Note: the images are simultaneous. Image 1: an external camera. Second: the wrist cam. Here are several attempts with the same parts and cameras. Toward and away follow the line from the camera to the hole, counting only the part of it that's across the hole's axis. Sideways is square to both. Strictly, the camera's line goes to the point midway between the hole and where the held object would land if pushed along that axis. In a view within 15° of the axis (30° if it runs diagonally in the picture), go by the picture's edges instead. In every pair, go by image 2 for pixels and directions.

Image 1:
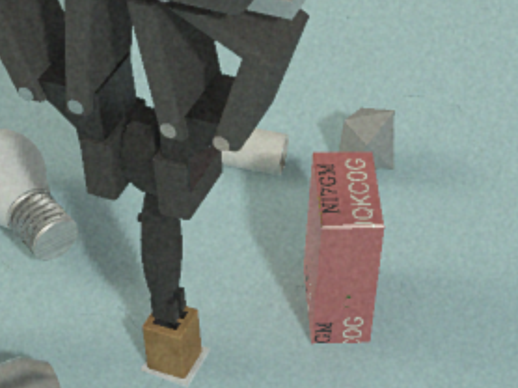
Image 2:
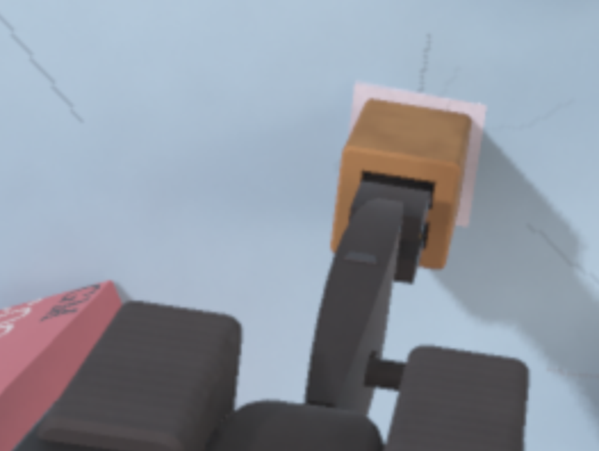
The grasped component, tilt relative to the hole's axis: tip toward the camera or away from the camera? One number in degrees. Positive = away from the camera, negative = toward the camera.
0
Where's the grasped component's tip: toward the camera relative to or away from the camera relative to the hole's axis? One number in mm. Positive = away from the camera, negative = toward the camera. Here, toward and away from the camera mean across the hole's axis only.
0.0
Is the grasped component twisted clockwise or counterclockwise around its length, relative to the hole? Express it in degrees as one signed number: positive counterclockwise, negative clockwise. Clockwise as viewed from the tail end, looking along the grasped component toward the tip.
0
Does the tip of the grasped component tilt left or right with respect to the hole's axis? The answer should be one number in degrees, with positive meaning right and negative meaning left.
0
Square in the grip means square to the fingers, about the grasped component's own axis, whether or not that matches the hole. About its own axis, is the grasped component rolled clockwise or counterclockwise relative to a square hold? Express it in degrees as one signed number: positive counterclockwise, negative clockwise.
0

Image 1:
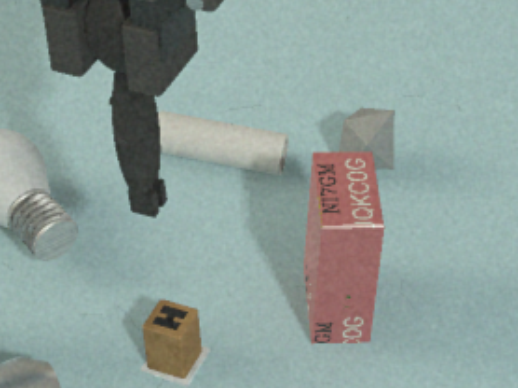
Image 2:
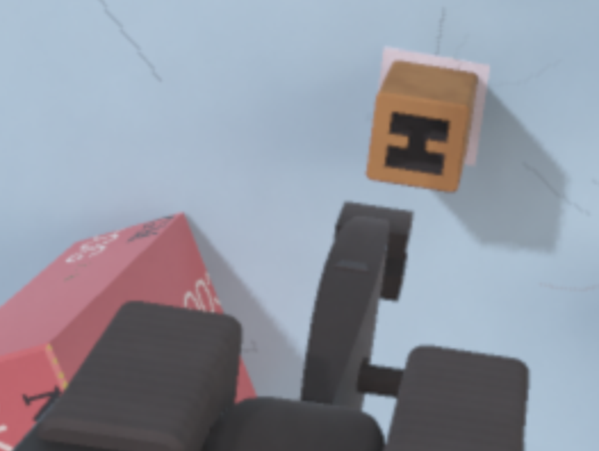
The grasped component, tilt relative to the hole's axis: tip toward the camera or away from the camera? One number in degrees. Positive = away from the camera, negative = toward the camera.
2
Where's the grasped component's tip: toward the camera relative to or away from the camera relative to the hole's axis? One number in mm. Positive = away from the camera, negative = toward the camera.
-4.3
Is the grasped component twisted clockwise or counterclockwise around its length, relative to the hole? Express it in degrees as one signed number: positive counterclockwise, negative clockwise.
0
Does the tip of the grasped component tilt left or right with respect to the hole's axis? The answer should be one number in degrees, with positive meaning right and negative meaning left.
-1
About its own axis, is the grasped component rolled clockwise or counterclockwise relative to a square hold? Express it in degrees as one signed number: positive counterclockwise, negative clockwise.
0

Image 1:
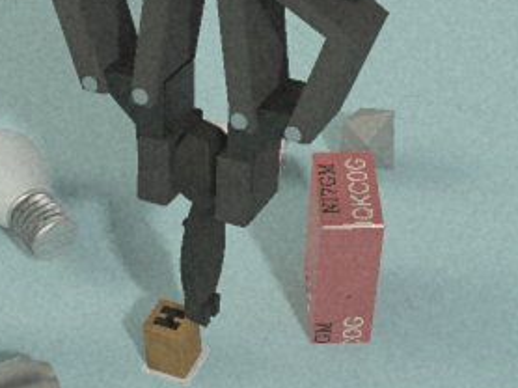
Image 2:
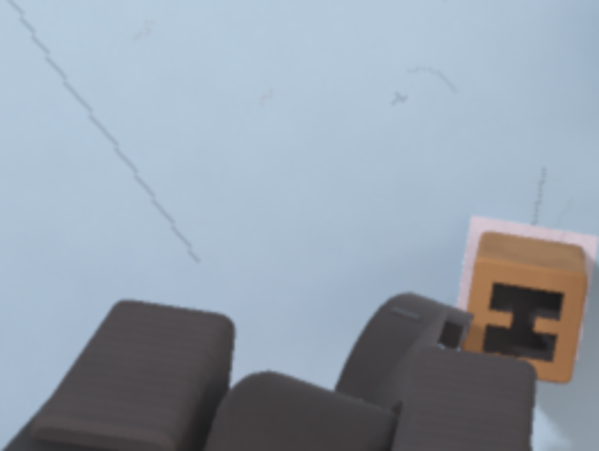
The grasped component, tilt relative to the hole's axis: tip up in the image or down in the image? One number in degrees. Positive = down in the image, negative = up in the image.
3
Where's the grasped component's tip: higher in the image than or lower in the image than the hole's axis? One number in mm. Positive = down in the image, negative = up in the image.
0.6
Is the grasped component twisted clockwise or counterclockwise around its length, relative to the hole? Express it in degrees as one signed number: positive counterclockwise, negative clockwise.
-9
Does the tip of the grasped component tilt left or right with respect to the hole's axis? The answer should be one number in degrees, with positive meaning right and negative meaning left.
5
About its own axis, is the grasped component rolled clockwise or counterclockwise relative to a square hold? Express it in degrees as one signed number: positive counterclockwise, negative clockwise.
-9

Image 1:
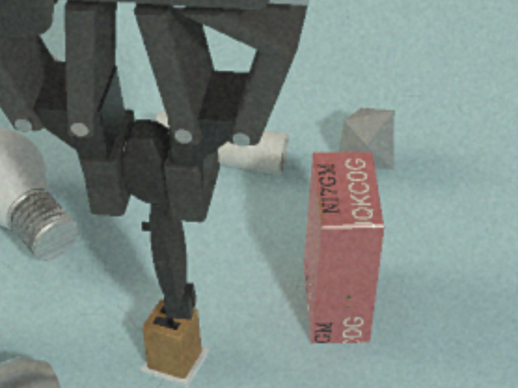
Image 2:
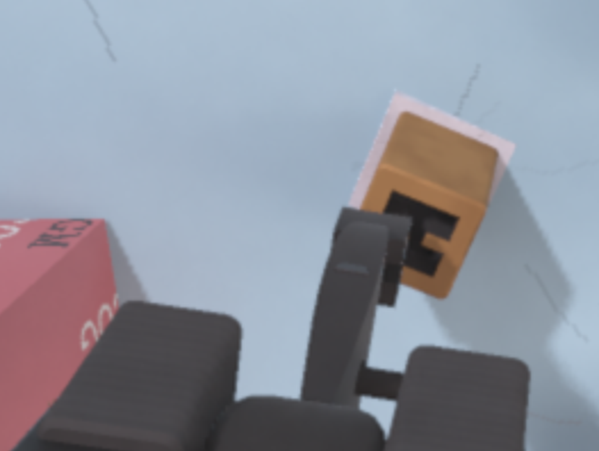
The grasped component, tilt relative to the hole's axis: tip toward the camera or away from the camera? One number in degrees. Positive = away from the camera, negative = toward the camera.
6
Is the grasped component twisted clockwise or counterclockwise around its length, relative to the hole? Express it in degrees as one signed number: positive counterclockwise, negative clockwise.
13
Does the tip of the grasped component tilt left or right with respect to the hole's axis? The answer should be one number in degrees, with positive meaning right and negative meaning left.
-1
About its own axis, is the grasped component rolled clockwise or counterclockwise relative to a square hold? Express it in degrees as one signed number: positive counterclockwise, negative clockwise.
-1
